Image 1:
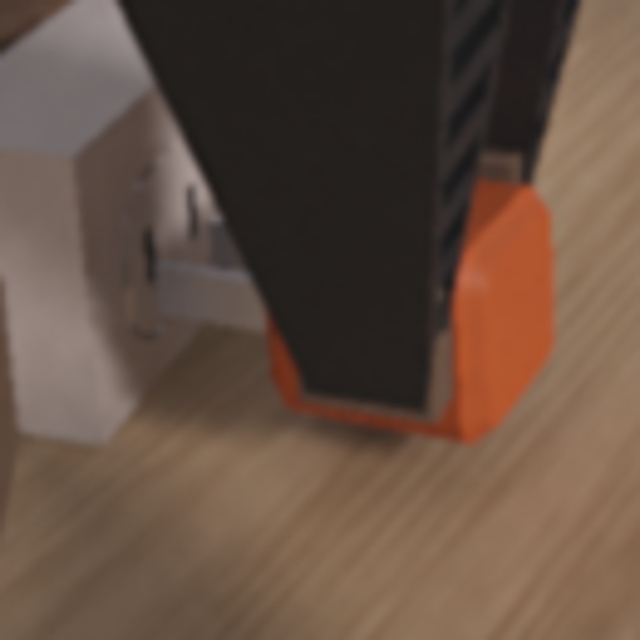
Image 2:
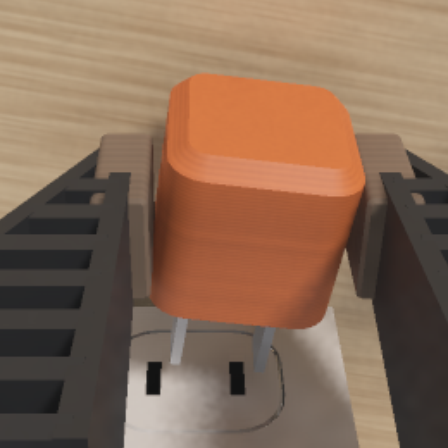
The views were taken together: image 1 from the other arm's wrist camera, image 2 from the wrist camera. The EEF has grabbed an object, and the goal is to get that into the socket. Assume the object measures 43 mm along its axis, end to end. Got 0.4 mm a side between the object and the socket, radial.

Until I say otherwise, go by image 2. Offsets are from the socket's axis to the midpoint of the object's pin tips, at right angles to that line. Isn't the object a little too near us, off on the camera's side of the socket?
No

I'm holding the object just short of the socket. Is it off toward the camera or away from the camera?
It's off away from the camera.

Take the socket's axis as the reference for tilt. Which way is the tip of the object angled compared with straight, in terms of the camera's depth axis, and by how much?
Away from the camera, 3°

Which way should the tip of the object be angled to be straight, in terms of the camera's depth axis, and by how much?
Toward the camera, 3°

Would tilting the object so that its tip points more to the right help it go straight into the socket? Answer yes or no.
yes

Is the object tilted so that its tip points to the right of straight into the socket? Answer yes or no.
no

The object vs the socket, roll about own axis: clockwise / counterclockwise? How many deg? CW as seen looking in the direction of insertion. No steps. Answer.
0°

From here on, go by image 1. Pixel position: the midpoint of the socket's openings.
(172, 233)

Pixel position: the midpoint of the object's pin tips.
(185, 263)

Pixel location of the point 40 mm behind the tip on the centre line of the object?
(496, 313)

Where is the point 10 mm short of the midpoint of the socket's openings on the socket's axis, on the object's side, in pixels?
(248, 243)

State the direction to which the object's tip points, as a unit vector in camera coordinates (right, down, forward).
[-0.88, -0.16, 0.44]

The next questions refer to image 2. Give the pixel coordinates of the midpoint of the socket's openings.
(195, 378)

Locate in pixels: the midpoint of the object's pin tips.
(216, 354)

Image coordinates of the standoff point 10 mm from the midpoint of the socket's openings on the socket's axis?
(195, 329)

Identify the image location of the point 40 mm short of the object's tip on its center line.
(262, 137)

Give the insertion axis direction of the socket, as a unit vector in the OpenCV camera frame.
[0.00, 0.84, 0.54]

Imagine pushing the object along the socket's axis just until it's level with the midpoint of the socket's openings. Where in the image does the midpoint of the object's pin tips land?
(216, 368)

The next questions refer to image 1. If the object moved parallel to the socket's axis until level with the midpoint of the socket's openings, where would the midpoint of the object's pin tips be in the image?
(162, 260)

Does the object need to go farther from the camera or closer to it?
Farther from the camera, by 1.8 mm.

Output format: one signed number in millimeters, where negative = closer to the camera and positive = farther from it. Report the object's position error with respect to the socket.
-1.8

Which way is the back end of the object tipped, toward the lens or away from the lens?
Toward the lens

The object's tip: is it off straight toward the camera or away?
Away, by 8°.
